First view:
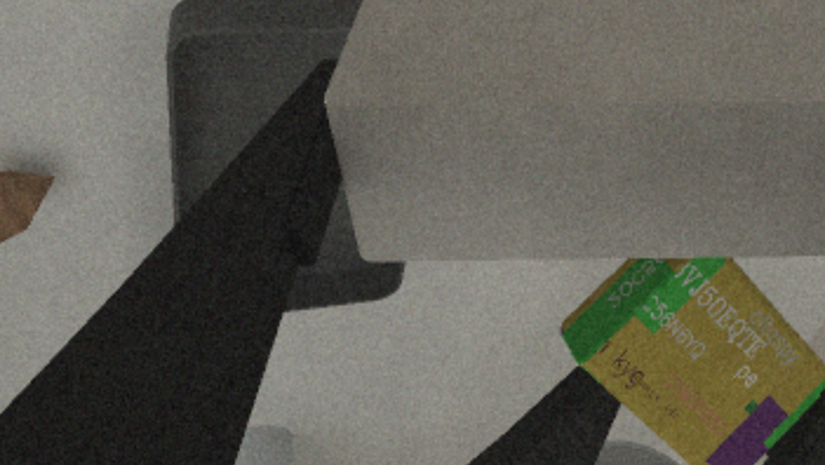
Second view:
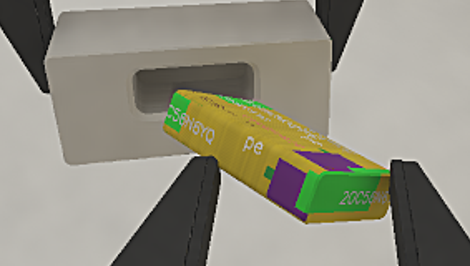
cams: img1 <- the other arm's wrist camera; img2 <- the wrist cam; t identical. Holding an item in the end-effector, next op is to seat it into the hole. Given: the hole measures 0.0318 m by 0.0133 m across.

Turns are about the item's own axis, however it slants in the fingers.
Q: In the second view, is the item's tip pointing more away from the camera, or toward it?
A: Away
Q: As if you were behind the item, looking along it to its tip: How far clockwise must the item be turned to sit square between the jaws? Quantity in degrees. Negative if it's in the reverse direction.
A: -27
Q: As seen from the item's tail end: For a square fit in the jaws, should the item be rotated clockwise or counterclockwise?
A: Counterclockwise
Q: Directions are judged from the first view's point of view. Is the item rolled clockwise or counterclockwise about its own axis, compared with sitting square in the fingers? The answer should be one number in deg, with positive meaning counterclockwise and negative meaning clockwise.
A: 27
